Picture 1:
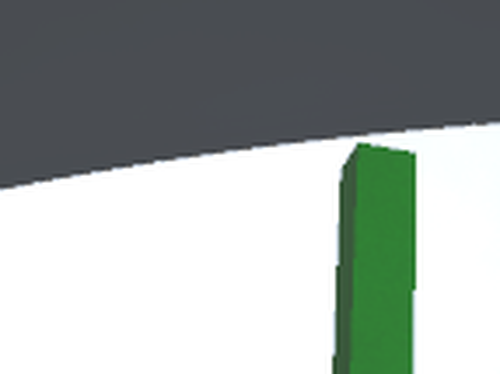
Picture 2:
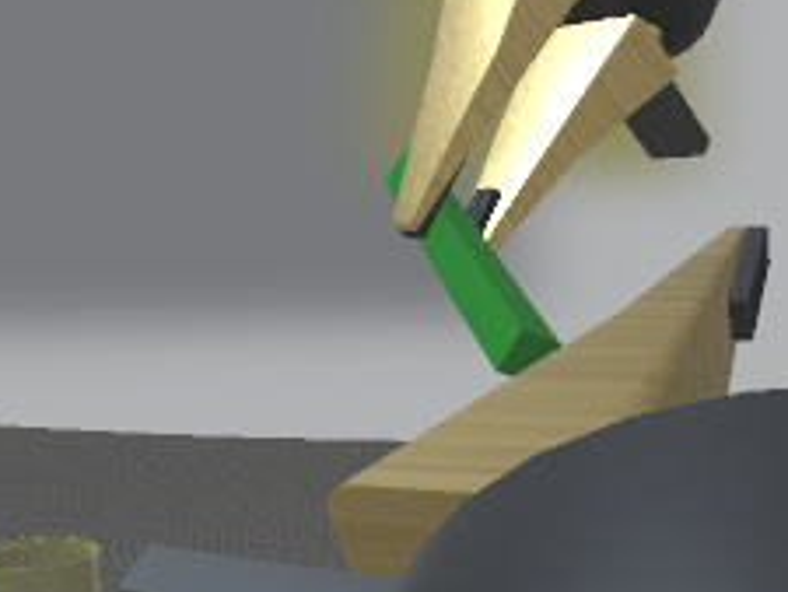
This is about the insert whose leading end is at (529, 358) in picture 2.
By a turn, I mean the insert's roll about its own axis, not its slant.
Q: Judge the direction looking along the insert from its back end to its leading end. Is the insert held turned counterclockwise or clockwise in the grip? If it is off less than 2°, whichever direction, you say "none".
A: Clockwise
